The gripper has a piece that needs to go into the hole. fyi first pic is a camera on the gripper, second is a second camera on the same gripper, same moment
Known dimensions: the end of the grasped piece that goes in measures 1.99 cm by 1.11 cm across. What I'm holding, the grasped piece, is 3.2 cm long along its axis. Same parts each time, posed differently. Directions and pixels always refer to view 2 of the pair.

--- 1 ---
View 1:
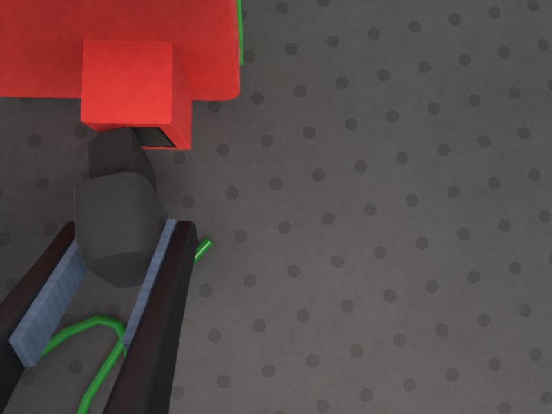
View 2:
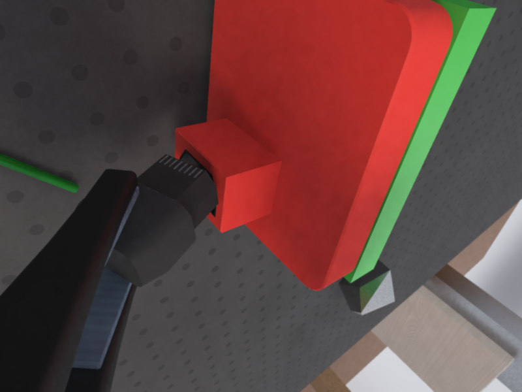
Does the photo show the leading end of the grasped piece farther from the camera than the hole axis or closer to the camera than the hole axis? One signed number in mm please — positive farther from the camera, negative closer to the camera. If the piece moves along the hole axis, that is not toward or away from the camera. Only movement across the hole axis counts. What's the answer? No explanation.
-5.2
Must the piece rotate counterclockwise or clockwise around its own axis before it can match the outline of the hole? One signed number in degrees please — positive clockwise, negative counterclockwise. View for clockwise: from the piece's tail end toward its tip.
+1.3
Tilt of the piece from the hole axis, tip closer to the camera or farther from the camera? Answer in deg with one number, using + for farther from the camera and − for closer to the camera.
+9.8
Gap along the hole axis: 4.8 mm

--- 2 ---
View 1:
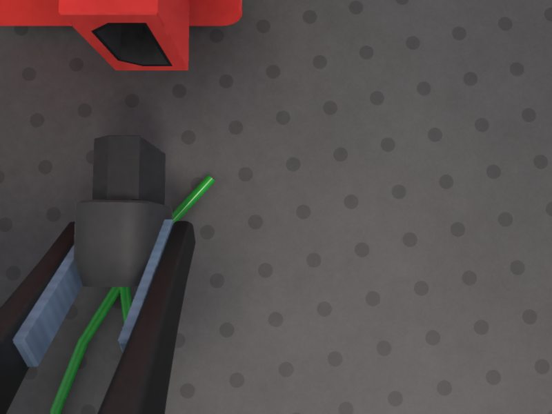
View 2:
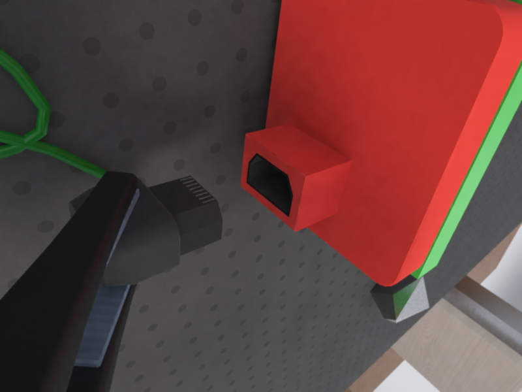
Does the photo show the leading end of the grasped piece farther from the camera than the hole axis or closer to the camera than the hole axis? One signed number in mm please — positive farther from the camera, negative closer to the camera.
0.0
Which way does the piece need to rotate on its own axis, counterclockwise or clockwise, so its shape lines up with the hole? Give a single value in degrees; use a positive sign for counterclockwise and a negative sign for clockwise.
0.0
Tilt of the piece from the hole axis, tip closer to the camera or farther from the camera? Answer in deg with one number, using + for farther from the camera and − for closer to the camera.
0.0
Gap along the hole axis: 23.9 mm

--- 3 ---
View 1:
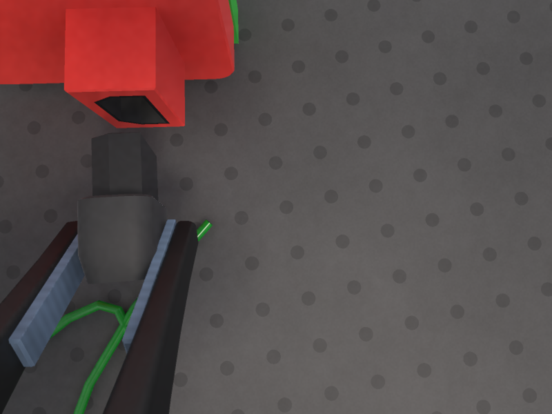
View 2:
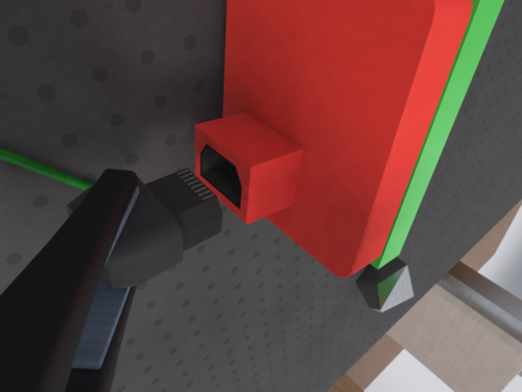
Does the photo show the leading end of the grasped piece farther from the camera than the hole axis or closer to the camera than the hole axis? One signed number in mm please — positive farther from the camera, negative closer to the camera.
-4.7
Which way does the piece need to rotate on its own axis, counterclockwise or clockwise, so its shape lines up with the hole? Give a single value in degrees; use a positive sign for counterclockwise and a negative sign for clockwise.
+6.6
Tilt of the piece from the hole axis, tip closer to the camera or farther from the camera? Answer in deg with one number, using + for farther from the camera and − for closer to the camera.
-0.1
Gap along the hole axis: 10.5 mm
